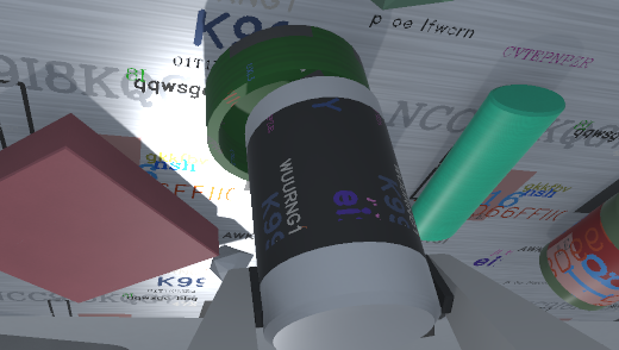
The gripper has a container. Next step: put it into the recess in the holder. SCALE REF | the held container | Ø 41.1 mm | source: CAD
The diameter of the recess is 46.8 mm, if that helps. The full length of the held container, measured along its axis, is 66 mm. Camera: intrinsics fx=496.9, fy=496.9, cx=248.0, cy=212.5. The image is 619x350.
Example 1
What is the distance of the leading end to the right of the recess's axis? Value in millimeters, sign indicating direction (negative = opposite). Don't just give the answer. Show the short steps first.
Leading end at [311, 123], recess at [291, 135]
Gap along the axis ≈ 2.5 mm
Pushed straight in, it lands at [310, 117]
Its miss has a component of 22.1 px to the right
Scale that way ≈ 3.22 px/mm
Offset = 22.1 / 3.22 = 6.9 mm
=> 6.9
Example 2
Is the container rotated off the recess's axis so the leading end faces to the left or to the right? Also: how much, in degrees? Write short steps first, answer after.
Leading end at [311, 123]
50 mm back along its center line: [340, 271]
If it were straight, that would be at [340, 271]
The difference has a component of 0.0 px to the left
At about 4.05 px/mm, that's 0.0 / 4.05 = 0.0 mm
Its back end leans asin(0.0 / 50) = 0° that way
=> 0 degrees
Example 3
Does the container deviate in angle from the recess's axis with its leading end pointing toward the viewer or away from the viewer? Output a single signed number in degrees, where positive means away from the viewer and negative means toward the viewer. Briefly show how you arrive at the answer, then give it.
Leading end at [311, 123]
50 mm back along its center line: [340, 271]
If it were straight, that would be at [340, 271]
The difference has a component of 0.0 px away from the viewer
At about 1.69 px/mm, that's 0.0 / 1.69 = 0.0 mm
Its back end leans asin(0.0 / 50) = 0° that way
=> 0
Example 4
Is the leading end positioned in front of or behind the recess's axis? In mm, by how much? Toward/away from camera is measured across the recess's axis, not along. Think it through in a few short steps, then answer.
Leading end at [311, 123], recess at [291, 135]
Gap along the axis ≈ 2.5 mm
Pushed straight in, it lands at [310, 117]
Its miss has a component of 13.5 px toward the viewer
Scale that way ≈ 2.15 px/mm
Offset = 13.5 / 2.15 = 6.3 mm
=> In front, 6.3 mm
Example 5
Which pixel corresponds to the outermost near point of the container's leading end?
[305, 78]
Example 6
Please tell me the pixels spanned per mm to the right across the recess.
3.1
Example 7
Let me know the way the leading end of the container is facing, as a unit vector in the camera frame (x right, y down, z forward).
[-0.07, -0.84, 0.54]
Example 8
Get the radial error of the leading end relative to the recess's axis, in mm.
9.3 mm
